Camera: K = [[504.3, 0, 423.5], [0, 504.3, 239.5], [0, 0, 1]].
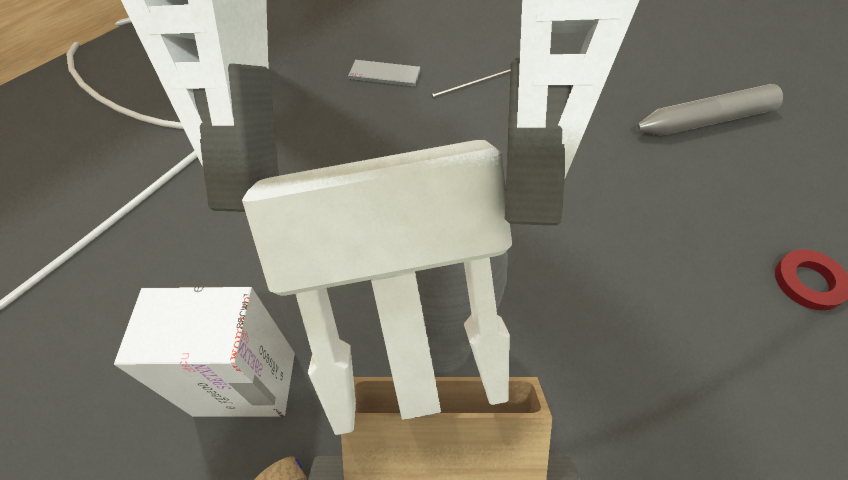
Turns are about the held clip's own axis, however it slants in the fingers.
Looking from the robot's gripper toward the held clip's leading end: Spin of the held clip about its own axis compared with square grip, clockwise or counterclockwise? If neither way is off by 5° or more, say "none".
counterclockwise

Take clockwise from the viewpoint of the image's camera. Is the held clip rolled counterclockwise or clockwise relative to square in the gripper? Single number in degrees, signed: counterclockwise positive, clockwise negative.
17

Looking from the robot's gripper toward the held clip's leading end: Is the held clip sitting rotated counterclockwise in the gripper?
yes

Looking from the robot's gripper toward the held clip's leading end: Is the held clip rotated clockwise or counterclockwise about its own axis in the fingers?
counterclockwise
